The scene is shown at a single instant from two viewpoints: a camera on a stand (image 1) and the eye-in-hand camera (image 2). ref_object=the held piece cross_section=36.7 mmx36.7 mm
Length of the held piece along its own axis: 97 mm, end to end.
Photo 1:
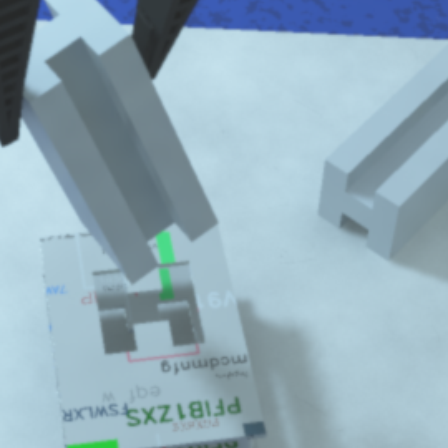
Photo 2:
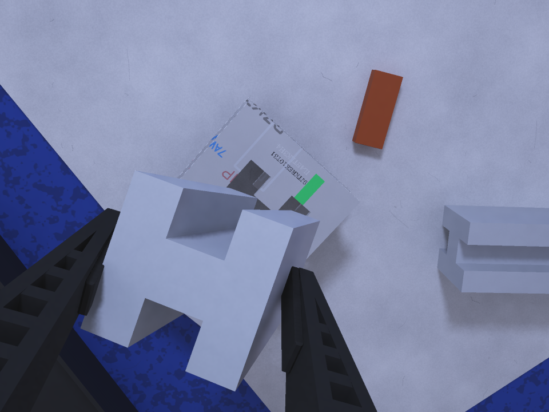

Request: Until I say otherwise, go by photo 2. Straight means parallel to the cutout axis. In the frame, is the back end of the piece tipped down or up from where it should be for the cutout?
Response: up

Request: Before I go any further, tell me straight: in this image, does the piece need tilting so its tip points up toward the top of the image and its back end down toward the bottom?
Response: Yes

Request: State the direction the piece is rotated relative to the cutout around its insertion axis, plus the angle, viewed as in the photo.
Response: counterclockwise, 23°

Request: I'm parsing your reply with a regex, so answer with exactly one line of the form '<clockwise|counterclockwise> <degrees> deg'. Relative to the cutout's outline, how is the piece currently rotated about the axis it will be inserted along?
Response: counterclockwise 23 deg

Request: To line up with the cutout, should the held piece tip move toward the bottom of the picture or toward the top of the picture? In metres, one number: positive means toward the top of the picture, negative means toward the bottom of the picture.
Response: 0.000

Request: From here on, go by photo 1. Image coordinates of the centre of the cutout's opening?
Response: (148, 306)

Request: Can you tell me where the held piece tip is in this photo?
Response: (148, 222)

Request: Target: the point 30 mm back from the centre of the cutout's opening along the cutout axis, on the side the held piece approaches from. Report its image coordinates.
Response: (148, 258)

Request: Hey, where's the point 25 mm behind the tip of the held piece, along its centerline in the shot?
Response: (126, 179)

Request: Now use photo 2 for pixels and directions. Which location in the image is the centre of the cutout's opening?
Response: (254, 215)

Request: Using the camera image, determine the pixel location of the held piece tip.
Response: (258, 249)

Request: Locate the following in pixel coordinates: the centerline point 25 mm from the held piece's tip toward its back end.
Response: (246, 254)

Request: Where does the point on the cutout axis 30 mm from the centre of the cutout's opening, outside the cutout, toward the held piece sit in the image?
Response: (256, 234)

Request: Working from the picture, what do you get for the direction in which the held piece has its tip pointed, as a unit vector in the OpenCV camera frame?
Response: [0.13, 0.00, 0.99]

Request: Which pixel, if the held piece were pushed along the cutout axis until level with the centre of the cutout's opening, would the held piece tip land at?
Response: (254, 215)

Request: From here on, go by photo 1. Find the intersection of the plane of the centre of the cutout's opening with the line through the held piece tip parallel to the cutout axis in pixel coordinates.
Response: (148, 306)
